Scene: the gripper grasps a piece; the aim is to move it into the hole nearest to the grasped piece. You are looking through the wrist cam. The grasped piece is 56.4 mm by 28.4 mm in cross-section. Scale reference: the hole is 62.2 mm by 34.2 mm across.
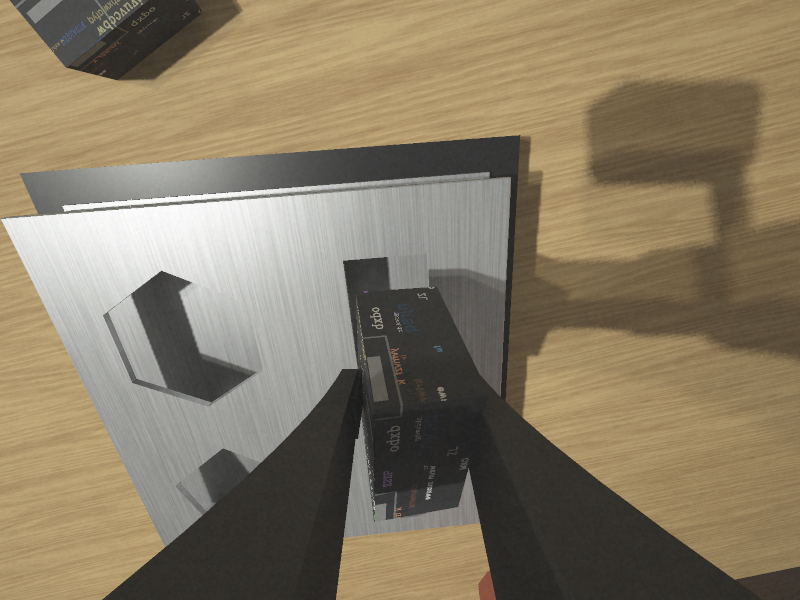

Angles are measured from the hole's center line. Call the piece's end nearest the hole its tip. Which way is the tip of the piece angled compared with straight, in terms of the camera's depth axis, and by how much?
Toward the camera, 13°
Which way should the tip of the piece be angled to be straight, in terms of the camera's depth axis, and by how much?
Away from the camera, 13°
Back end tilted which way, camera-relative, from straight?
Away from the camera.
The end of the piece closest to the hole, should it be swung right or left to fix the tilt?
It should be swung right.
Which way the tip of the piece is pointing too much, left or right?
It points too much to the left.
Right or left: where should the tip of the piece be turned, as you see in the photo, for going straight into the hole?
right
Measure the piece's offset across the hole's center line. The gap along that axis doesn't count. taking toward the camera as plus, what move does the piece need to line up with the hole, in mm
+1 mm
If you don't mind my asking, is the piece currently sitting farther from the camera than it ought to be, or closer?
farther
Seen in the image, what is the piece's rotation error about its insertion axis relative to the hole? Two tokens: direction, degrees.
clockwise 5
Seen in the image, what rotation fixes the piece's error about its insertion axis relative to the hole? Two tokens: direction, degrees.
anticlockwise 5
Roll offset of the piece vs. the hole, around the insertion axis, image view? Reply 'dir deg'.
cw 5
